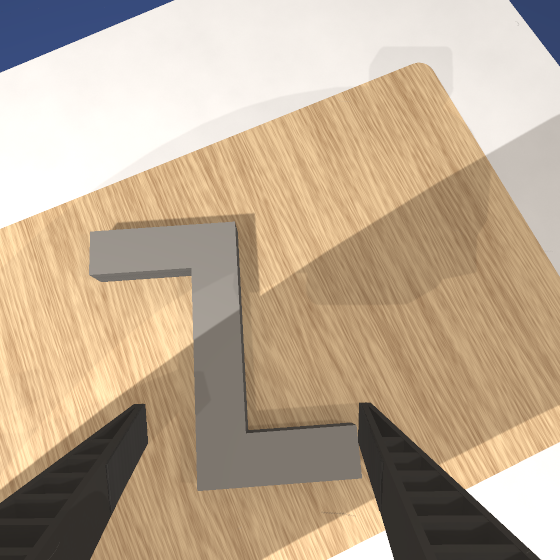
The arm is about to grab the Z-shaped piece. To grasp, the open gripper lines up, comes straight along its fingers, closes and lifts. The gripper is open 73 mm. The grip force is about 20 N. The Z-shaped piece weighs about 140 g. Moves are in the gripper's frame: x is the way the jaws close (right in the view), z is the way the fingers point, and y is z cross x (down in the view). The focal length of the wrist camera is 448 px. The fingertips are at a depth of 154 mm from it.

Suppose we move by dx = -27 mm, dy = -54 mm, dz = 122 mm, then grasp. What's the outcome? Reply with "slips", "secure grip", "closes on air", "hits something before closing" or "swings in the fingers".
closes on air

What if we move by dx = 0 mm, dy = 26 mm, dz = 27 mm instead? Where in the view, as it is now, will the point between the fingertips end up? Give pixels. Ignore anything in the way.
[257, 446]

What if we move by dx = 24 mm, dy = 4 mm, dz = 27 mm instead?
[314, 397]
